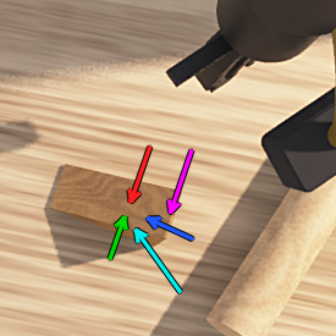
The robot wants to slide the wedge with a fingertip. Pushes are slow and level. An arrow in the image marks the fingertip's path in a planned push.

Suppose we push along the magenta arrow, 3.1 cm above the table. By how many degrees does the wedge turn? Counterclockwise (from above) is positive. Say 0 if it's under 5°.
-27
